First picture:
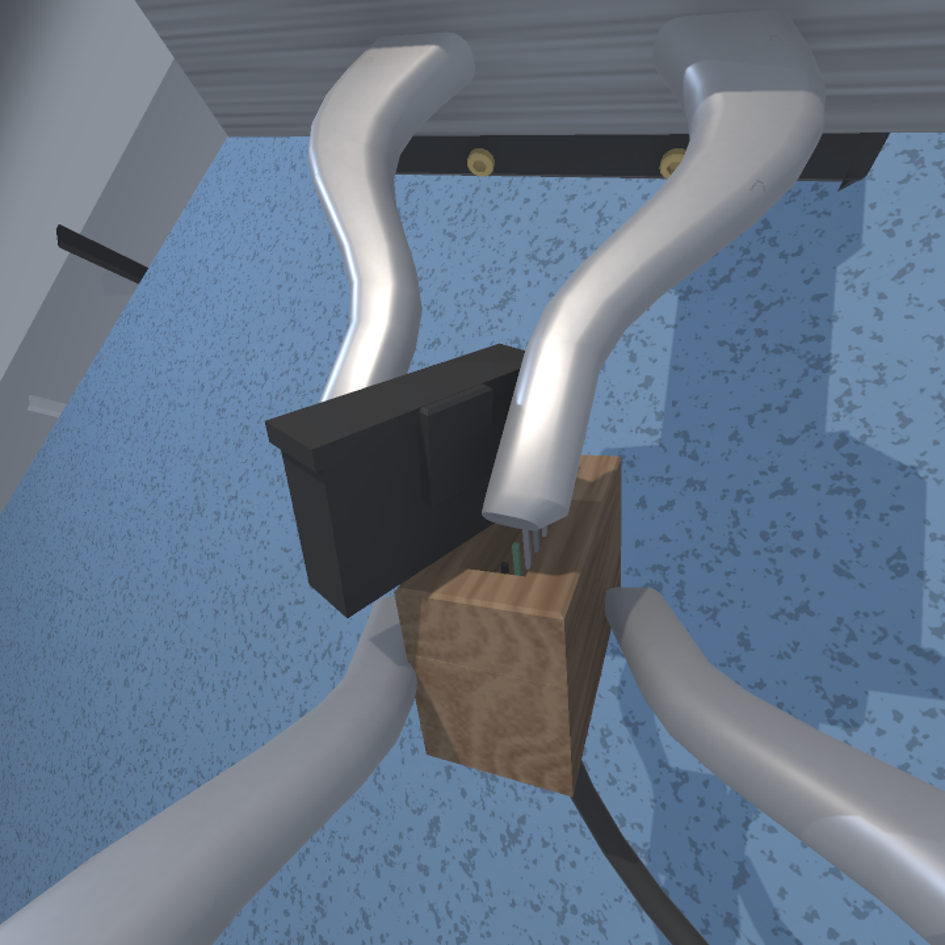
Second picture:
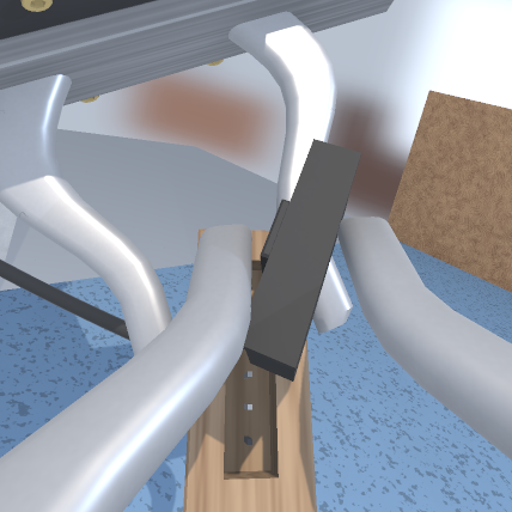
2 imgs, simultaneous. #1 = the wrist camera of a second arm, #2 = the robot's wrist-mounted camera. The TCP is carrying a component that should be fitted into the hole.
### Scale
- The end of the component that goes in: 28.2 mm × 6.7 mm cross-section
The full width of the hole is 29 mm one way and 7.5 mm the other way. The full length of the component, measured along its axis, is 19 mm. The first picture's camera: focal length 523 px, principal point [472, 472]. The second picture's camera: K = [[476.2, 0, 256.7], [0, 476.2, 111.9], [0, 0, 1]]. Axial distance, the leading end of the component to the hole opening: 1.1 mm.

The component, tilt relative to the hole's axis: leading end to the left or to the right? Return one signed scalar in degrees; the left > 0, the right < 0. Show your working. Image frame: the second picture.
Leading end at [301, 280]
10 mm back along its center line: [303, 260]
If it were straight, that would be at [315, 266]
The difference has a component of 10.8 px to the left
At about 6.81 px/mm, that's 10.8 / 6.81 = 1.6 mm
Its rear end leans asin(1.6 / 10) = 9° that way, so its leading end points to the right
Final answer: -9
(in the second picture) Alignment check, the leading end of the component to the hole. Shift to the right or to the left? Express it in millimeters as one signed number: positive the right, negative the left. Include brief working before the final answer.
Leading end at [301, 280], hole at [250, 358]
Gap along the axis ≈ 1.1 mm
Pushed straight in, it lands at [300, 282]
Its miss has a component of 51.3 px to the right
Scale that way ≈ 6.3 px/mm
Offset = 51.3 / 6.3 = 8.1 mm
Final answer: -8.1
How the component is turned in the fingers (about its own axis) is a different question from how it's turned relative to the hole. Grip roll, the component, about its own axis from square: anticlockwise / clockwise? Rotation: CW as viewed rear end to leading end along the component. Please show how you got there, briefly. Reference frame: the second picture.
Across its leading end, its midline runs from [282, 273] to [321, 288]
Square in the fingers, that would run from [281, 282] to [322, 279]
So it's rolled about 24° clockwise
Final answer: clockwise
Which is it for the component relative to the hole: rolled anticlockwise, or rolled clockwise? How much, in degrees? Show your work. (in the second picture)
Across its leading end, its midline runs from [282, 273] to [321, 288]
Matched to the hole, that would run from [281, 281] to [322, 280]
So it's rolled about 22° clockwise
Final answer: 22 degrees clockwise
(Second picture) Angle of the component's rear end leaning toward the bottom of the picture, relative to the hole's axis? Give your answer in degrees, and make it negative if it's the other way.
-5
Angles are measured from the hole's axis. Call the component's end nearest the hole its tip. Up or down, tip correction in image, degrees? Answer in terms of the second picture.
Up 5°
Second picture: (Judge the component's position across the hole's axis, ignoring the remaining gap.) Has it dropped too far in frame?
No
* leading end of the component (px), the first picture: [433, 538]
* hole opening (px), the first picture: [529, 509]
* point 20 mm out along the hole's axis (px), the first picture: [517, 351]
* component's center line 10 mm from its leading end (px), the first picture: [430, 463]
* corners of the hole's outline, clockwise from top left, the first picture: [532, 464], [581, 466], [525, 576], [458, 567]
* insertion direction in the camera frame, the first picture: [0.11, 0.92, 0.38]
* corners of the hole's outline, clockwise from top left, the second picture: [228, 259], [272, 260], [278, 477], [223, 479]
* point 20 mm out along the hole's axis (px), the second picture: [268, 345]
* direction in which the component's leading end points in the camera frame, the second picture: [0.05, 0.59, 0.81]
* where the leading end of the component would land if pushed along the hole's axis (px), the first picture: [434, 546]
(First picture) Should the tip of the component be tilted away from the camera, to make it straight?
No
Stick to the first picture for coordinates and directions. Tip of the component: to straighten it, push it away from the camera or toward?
Toward
